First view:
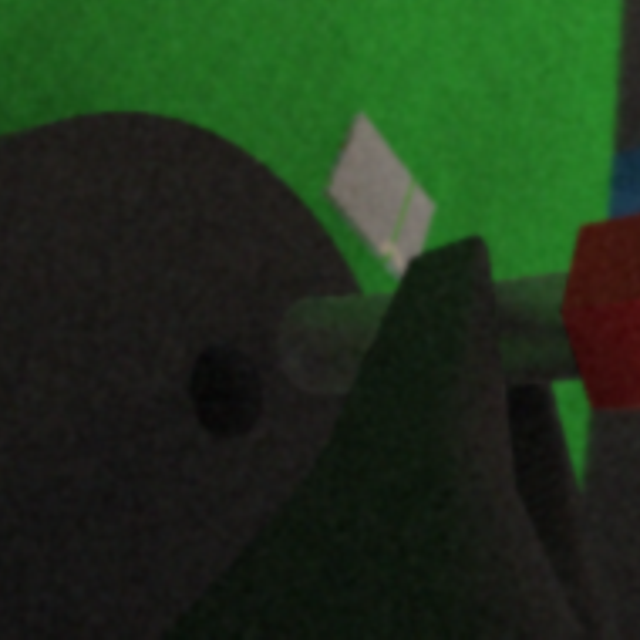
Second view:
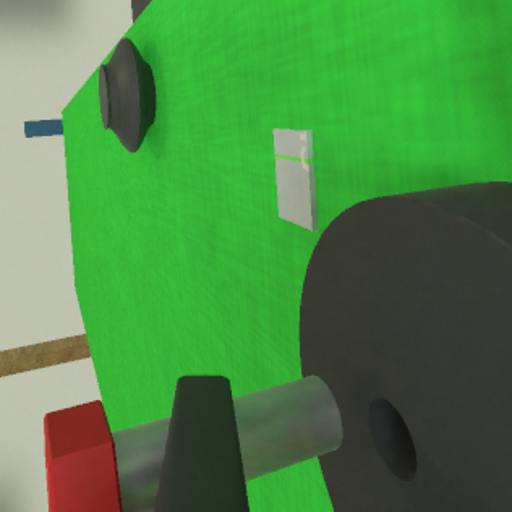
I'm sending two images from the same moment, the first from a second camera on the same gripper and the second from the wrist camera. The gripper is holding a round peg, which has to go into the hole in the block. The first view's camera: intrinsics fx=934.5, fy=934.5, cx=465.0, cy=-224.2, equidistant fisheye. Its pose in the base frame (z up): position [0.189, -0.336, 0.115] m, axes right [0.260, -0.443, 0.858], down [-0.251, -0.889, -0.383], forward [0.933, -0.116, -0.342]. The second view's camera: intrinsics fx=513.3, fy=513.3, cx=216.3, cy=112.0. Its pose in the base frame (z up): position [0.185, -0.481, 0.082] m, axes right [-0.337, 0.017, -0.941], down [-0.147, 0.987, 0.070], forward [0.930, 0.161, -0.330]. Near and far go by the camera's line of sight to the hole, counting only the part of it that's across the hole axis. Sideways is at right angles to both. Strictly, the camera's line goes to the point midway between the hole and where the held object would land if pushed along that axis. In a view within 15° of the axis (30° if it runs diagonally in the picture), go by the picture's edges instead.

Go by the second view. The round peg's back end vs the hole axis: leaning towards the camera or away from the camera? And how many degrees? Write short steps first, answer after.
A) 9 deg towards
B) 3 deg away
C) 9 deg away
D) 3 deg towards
If it were straight, the round peg would be seen about 66° from end-on
It's seen about 63° from end-on
Its back end leans 66 - 63 = 3° towards the camera, so its tip points away from the camera
Answer: D

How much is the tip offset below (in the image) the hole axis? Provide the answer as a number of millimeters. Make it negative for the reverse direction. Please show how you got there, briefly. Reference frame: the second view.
Tip at x=322, y=411, hole at x=391, y=437
Gap along the axis ≈ 9.0 mm
Pushed straight in, it lands at x=361, y=400
Its miss has a component of 45.0 px up in the image
Scale that way ≈ 6.16 px/mm
Offset = 45.0 / 6.16 = 7.3 mm
Answer: -7.3

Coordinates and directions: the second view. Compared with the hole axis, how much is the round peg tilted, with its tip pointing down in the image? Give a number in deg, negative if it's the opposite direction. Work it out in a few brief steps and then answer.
Tip at x=322, y=411
50 mm back along its center line: x=59, y=495
If it were straight, that would be at x=58, y=490
The difference has a component of 5.4 px down in the image
At about 7.39 px/mm, that's 5.4 / 7.39 = 0.7 mm
Its back end leans asin(0.7 / 50) = 1° that way, so its tip points up in the image
Answer: -1

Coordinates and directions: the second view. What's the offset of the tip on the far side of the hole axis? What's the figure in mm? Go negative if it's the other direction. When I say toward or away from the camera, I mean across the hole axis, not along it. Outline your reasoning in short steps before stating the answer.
The second view: tip at x=322, y=411, hole at x=391, y=437
The first view: tip at x=310, y=345, hole at x=227, y=391
Let g be the gap along the axis, d the offset away from the second view's camera, and s the offset downward in the second view
s ≈ -7.3 mm
In the second view it looks 10.6 mm out along the axis: 0.87 g + 0.49 d + 0.02 s = 10.6
In the first view it looks -6.2 mm across the axis (down is positive): -1.0 d + 0.03 s = -6.2
Solving: g = 9.0 mm, d = 6.0 mm
Answer: 6.0
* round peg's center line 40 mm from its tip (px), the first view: x=590, y=322
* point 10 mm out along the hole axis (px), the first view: x=285, y=390
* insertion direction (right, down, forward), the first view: [-0.86, 0.38, 0.34]
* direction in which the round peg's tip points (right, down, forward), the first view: [-0.86, 0.35, 0.38]
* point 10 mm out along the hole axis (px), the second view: x=345, y=453
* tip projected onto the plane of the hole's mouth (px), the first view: x=260, y=348
